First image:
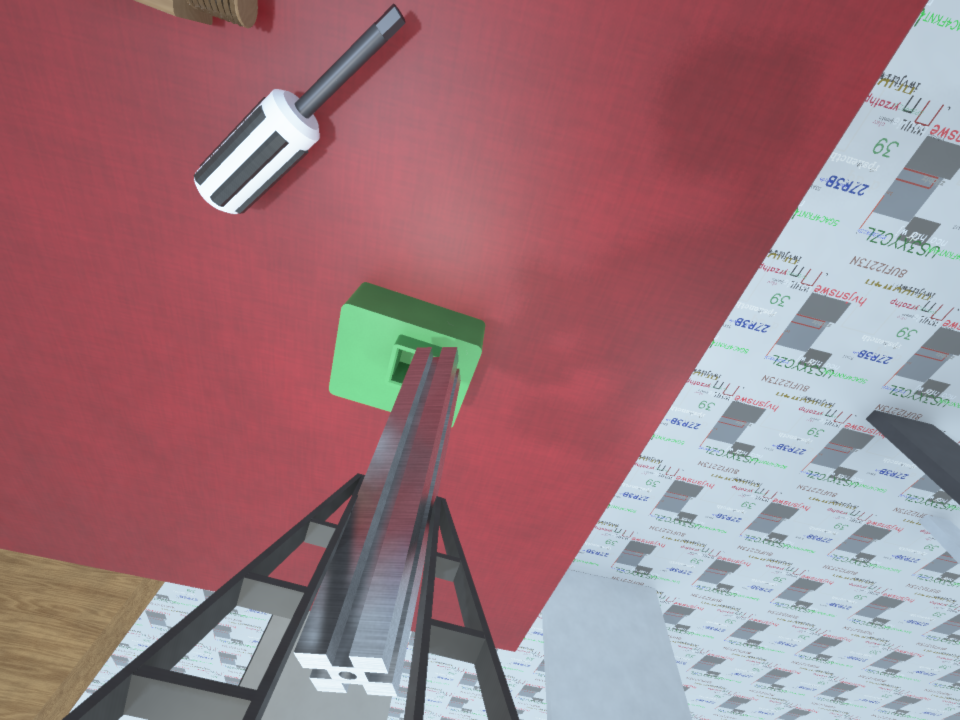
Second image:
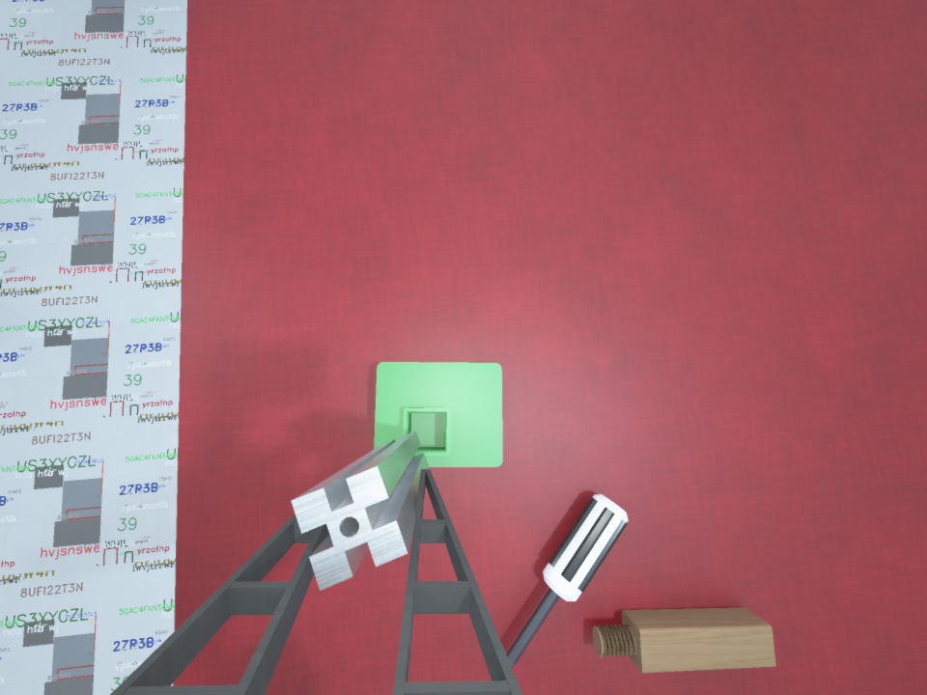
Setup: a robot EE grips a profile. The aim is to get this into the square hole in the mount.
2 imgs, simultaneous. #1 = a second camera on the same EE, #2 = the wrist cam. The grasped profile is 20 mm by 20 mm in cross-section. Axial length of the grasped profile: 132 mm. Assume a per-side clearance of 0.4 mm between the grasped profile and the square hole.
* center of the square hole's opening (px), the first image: (413, 371)
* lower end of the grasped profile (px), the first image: (439, 364)
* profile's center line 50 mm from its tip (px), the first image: (419, 432)
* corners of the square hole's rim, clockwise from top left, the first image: (398, 349), (437, 362), (427, 392), (390, 381)
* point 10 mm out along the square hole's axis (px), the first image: (409, 383)
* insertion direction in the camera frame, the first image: [0.08, -0.53, 0.84]
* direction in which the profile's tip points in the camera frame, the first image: [0.08, -0.53, 0.84]
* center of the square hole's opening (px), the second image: (426, 431)
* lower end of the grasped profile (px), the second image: (405, 455)
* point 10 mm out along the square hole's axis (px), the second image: (426, 432)
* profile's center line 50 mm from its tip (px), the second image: (394, 469)
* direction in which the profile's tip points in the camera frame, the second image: [-0.05, 0.15, 0.99]
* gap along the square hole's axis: 4.2 mm
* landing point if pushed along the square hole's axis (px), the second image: (405, 454)
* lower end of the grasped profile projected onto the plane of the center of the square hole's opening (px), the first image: (440, 359)
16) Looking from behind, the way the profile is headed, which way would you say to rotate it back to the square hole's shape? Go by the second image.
Clockwise.
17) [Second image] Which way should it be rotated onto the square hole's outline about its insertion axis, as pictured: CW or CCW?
CW
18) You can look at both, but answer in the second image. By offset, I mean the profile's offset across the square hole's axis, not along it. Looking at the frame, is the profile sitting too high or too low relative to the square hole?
Too low
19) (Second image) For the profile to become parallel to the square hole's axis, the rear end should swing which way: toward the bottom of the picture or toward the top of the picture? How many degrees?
0°
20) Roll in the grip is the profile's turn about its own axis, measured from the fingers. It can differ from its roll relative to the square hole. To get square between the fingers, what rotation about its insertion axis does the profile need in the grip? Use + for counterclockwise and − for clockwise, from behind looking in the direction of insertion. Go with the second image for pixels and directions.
-22°
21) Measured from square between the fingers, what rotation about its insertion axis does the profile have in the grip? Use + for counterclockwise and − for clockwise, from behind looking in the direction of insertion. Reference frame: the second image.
22°
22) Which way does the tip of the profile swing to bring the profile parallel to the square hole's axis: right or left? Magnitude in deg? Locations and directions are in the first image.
0°
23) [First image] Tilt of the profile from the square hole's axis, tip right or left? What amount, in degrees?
0°
